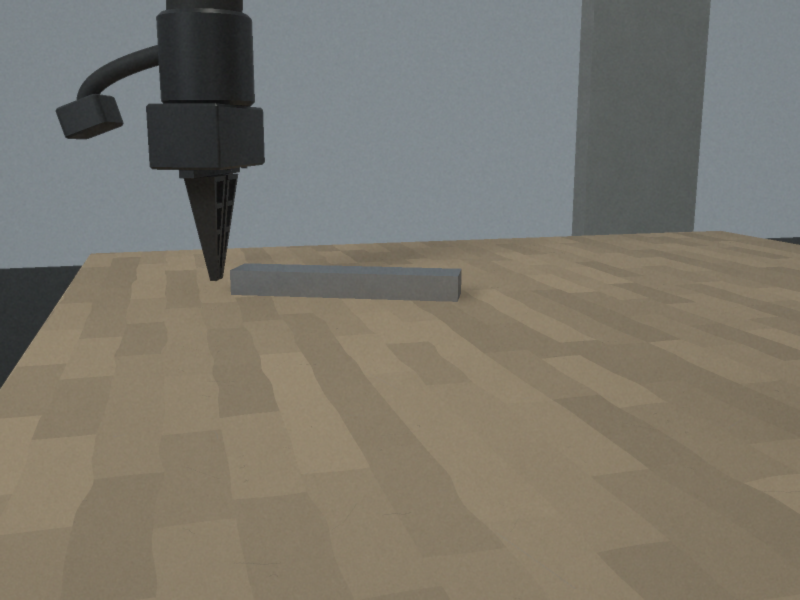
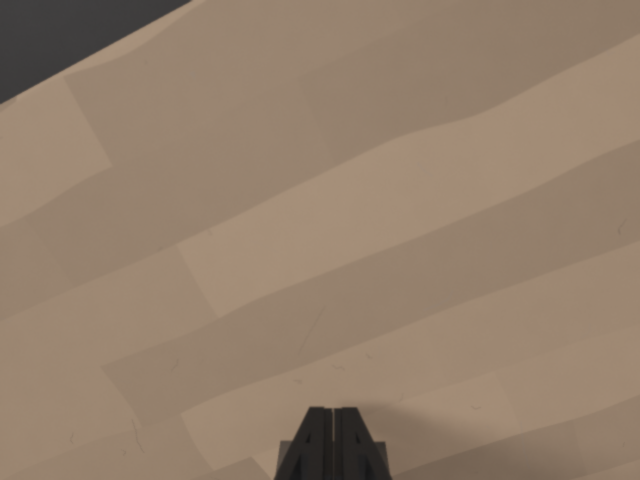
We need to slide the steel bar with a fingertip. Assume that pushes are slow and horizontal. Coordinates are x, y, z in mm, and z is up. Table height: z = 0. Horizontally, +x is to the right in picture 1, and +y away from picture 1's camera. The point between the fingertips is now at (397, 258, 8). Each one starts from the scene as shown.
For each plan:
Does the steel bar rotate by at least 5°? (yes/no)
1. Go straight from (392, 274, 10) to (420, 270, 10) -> no
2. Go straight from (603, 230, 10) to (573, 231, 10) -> no
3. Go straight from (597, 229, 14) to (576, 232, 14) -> no
